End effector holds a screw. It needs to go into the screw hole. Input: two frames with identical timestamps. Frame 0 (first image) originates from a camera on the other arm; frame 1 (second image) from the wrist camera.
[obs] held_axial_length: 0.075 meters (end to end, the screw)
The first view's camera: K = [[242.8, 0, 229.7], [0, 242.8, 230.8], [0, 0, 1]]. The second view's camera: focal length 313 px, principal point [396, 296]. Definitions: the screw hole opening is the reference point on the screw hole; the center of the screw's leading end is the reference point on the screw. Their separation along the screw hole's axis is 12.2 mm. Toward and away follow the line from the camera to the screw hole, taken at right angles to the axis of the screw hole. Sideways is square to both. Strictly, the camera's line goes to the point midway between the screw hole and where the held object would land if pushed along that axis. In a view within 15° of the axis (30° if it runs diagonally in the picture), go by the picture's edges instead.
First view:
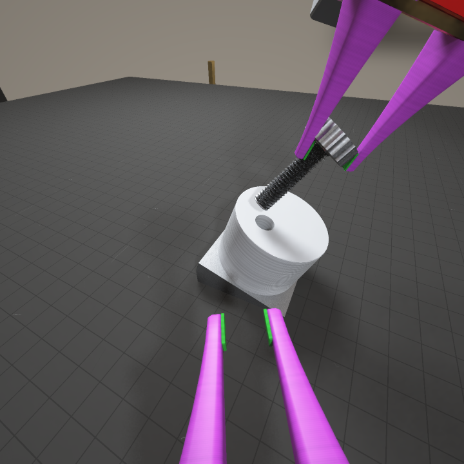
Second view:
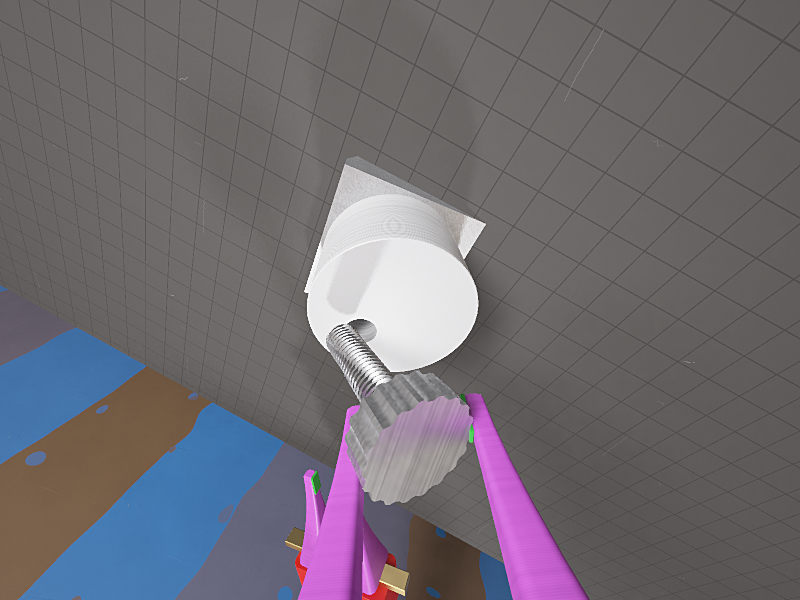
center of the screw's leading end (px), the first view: [260, 203]
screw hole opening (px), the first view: [264, 222]
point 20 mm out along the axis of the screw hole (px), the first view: [274, 205]
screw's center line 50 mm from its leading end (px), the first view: [310, 159]
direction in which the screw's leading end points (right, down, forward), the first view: [-0.67, 0.61, 0.43]
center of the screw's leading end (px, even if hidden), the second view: [341, 337]
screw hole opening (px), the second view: [360, 331]
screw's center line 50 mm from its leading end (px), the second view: [385, 400]
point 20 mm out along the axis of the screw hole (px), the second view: [358, 359]
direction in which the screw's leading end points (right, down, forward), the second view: [-0.46, -0.34, 0.82]
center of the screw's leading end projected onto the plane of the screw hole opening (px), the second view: [343, 321]
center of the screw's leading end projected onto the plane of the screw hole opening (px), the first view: [255, 214]
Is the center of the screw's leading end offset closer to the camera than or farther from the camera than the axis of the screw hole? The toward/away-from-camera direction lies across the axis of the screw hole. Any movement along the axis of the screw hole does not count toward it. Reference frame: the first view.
farther
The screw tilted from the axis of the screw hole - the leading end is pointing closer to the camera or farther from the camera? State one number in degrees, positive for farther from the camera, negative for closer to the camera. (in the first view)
-21
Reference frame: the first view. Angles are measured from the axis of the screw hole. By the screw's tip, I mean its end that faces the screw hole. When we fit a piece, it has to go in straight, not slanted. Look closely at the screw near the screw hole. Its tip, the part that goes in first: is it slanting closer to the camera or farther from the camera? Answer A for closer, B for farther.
A
